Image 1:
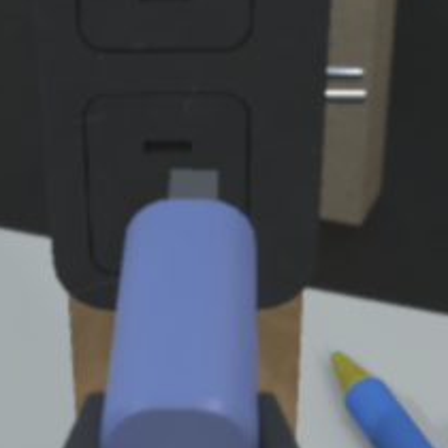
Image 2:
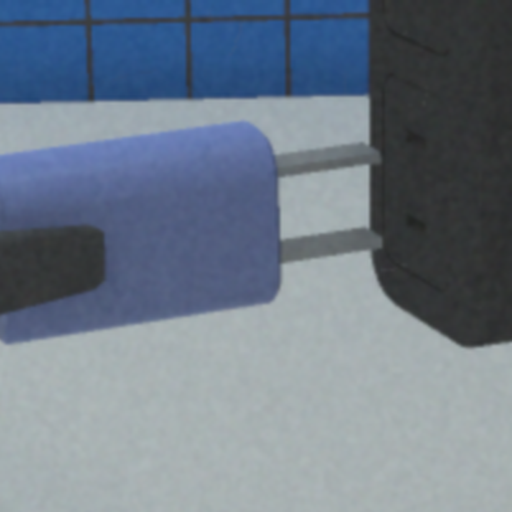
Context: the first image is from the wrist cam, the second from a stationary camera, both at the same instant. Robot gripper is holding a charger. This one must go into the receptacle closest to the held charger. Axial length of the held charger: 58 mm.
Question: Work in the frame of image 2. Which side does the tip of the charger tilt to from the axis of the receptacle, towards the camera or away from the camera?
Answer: Towards
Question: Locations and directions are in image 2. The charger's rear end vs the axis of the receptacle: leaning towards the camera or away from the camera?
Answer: Away
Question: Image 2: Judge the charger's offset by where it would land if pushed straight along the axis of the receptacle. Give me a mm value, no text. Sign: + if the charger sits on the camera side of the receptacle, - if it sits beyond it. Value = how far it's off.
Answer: 3.6
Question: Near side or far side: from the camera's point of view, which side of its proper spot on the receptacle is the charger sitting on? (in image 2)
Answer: Near side
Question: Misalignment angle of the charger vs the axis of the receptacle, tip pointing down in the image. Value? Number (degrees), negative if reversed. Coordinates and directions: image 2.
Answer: -1
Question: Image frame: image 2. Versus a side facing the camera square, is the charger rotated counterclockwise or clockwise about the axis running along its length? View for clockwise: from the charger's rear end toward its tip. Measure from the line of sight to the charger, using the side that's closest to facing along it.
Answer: Clockwise
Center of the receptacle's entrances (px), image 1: (167, 187)
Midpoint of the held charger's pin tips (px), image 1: (194, 214)
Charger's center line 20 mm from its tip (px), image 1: (189, 295)
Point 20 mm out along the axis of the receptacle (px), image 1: (166, 259)
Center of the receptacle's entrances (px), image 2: (416, 182)
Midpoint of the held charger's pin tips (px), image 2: (375, 194)
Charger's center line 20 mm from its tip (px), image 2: (245, 214)
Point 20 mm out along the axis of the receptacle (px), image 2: (290, 199)
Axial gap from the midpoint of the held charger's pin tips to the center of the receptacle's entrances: 8.3 mm
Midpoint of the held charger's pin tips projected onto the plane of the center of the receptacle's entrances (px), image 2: (427, 187)
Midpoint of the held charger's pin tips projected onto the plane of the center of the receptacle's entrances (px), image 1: (193, 186)
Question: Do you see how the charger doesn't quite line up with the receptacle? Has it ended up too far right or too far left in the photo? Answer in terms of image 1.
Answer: It's ended up too far right.
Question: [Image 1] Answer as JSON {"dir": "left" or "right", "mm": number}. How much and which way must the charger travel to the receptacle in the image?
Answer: {"dir": "left", "mm": 3.7}
